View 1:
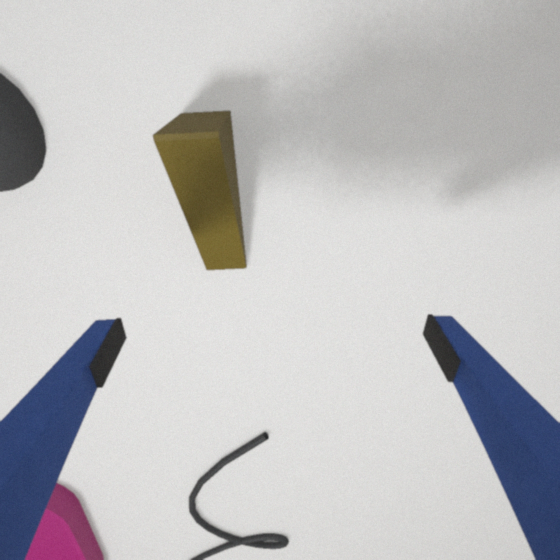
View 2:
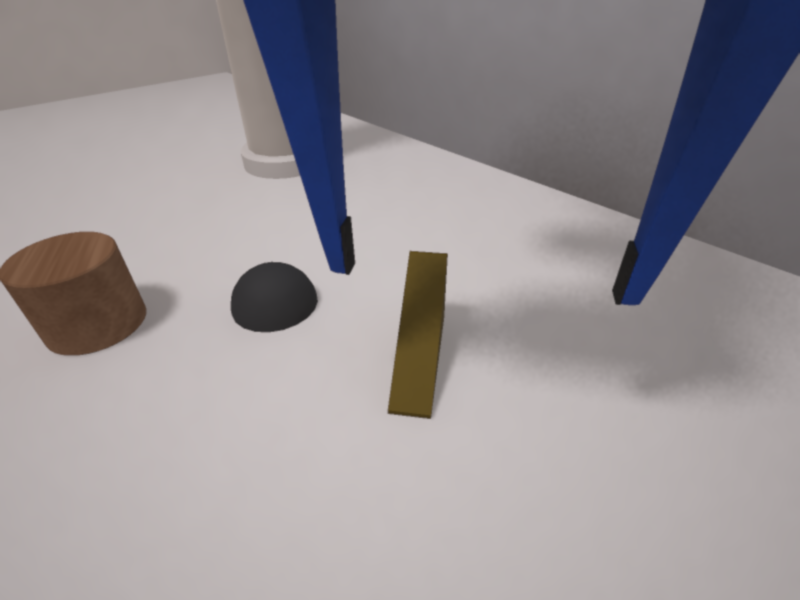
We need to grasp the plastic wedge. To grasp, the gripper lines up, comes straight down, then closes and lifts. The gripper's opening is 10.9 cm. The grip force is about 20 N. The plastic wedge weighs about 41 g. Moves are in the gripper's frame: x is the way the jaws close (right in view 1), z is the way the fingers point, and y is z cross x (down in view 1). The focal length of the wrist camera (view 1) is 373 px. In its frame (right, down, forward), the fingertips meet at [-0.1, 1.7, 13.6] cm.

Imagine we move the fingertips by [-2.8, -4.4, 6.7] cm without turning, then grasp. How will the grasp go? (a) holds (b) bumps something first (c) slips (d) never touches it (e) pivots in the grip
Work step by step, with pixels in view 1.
Open fingertips: [89, 154] and [331, 154]
Their height above the table: 0.6 cm
Way in: clear.
The fingers overlap it by 3.6 cm from their tips.
Width at the pads: 2.1 cm
Once gripped, the pads press on it head-on.
Weight: about 41 g
Center of mass: [209, 185], 1.1 cm horizontally from the middle of where it's gripped
The pads can hold that.
Answer: a
